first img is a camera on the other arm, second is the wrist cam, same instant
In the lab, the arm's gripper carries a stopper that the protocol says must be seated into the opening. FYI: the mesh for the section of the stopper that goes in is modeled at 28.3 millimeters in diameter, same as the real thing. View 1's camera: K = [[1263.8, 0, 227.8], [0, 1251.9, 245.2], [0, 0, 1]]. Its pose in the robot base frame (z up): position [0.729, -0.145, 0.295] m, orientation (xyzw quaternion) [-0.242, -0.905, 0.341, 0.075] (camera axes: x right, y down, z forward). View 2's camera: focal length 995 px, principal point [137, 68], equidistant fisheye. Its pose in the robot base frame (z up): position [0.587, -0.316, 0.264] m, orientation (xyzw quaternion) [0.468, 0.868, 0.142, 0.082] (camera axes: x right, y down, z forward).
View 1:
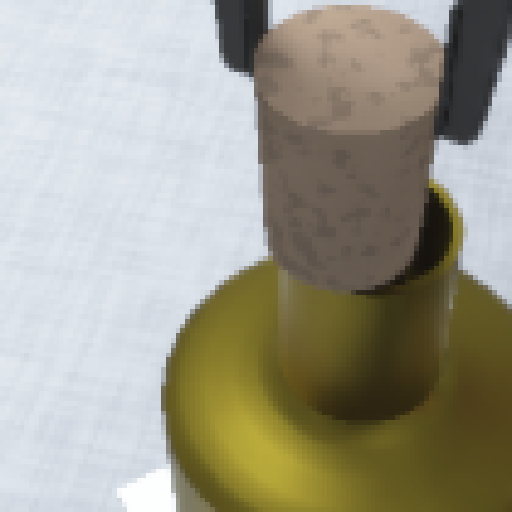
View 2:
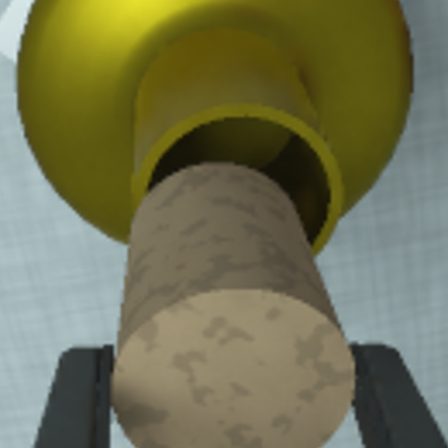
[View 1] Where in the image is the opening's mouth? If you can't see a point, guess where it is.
[371, 224]
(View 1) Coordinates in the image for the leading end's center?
[341, 232]
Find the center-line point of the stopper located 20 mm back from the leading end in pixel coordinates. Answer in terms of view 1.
[345, 152]
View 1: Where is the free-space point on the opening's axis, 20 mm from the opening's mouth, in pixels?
[378, 145]
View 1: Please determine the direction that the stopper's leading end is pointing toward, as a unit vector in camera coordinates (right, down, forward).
[0.03, 0.65, 0.76]
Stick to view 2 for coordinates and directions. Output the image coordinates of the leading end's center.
[215, 240]
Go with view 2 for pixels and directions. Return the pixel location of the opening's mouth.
[238, 202]
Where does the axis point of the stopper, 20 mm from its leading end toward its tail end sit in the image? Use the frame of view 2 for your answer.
[224, 310]
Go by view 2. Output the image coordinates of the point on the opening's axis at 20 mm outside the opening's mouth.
[250, 267]
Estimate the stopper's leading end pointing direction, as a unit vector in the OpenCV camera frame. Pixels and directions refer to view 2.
[0.01, -0.32, 0.95]
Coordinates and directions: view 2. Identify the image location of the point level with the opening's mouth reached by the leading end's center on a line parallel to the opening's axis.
[214, 235]
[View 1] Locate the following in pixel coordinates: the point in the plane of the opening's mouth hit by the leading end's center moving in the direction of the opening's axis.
[340, 239]
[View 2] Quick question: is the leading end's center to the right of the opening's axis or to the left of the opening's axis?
left
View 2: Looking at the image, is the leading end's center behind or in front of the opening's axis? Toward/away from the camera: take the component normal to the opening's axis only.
behind
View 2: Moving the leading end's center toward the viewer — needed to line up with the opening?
yes
